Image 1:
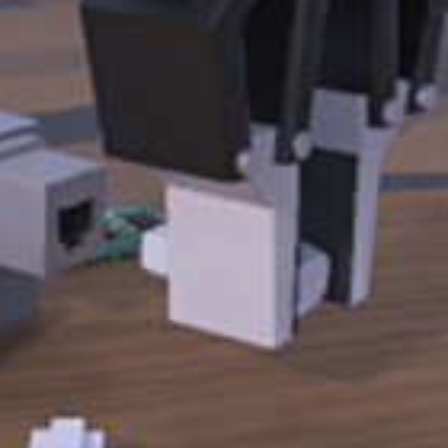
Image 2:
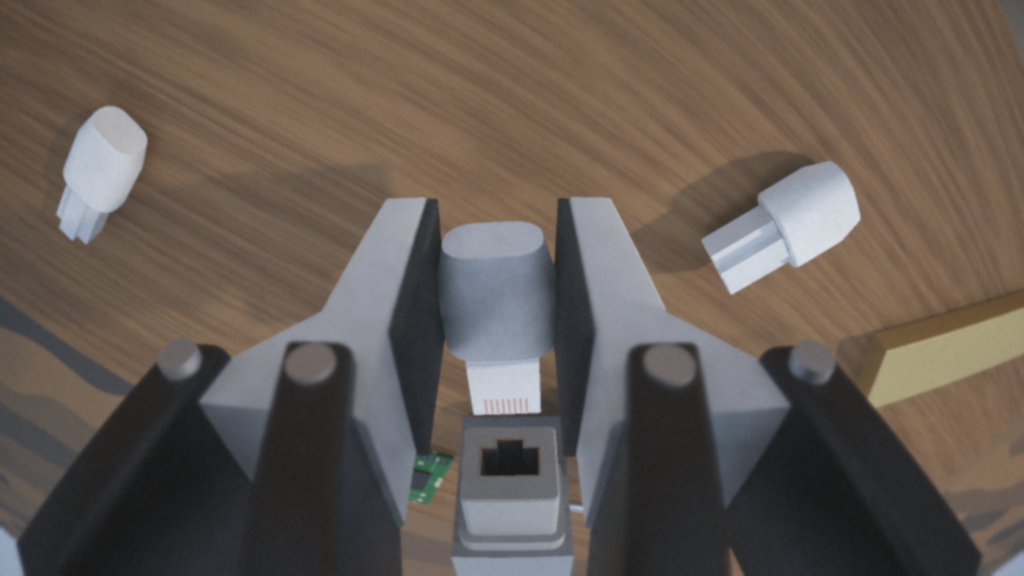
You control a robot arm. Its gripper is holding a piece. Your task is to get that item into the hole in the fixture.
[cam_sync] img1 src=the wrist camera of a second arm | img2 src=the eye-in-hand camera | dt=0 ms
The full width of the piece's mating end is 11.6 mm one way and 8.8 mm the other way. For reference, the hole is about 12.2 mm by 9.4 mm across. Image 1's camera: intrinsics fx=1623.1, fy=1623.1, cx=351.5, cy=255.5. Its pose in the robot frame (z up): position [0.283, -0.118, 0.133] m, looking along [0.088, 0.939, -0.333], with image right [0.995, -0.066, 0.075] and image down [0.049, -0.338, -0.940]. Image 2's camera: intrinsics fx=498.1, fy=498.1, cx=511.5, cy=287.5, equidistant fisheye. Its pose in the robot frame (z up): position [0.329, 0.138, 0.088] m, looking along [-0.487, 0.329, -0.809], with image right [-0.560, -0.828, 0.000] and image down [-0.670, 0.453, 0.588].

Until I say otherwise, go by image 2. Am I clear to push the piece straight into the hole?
Yes. It's lined up and straight, so guide it straight in.
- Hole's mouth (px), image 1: (75, 220)
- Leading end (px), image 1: (158, 242)
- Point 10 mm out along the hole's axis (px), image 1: (116, 231)
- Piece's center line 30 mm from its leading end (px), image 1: (295, 281)
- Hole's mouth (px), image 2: (510, 461)
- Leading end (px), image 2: (507, 400)
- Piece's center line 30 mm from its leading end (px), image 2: (494, 256)
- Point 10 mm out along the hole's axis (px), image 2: (508, 433)
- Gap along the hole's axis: 20.1 mm
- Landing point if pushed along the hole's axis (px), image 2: (510, 462)
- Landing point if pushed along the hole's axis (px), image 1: (75, 219)
